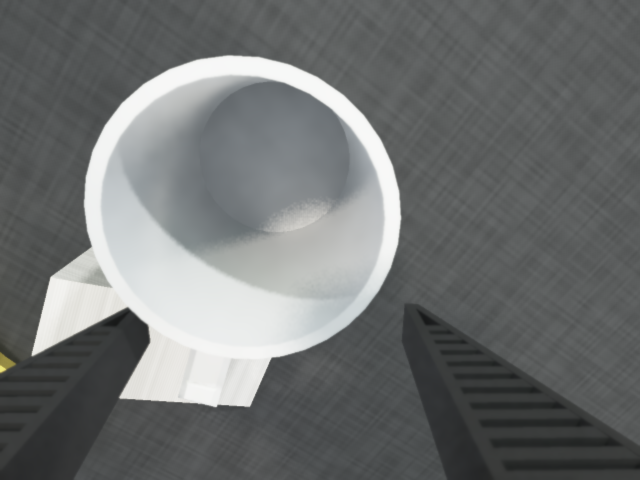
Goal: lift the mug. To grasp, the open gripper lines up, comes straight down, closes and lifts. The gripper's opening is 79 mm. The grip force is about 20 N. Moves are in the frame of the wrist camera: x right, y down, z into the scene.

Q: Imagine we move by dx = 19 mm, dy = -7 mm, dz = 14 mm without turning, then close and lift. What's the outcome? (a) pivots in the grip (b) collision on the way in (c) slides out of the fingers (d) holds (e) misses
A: b
